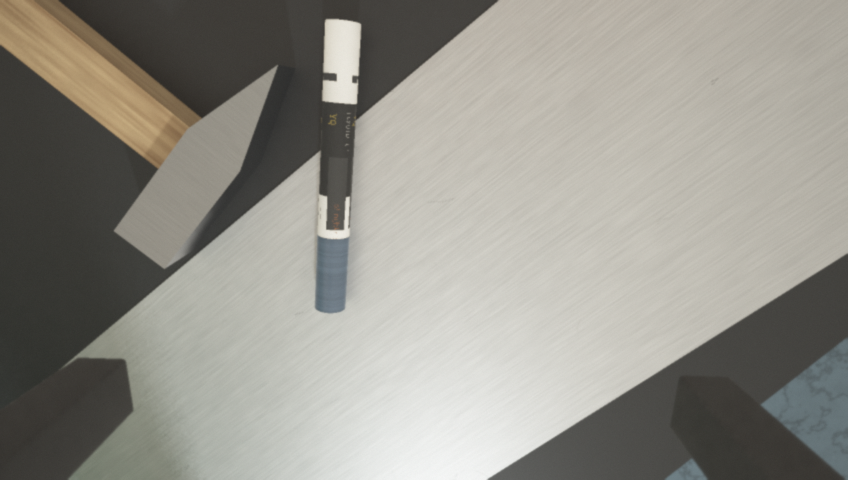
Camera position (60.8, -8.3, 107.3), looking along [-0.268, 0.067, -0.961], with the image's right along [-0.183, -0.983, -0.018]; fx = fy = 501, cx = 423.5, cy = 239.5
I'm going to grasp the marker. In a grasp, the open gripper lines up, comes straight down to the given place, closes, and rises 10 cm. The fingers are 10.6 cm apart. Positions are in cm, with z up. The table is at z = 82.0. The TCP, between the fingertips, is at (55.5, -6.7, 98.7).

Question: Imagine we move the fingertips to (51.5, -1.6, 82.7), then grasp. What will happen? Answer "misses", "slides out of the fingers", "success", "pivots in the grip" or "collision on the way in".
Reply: success

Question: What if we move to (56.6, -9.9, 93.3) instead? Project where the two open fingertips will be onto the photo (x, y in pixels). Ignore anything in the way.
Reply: (330, 232) and (698, 242)

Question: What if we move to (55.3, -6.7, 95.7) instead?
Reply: (201, 327) and (619, 339)

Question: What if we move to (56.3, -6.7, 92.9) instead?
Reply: (233, 255) and (583, 265)

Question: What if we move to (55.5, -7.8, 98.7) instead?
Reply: (184, 377) and (733, 394)

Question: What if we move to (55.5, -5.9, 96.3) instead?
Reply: (159, 335) and (596, 347)

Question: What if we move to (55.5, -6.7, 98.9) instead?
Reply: (124, 391) and (679, 408)

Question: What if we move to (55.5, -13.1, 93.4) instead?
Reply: (447, 250) and (817, 260)
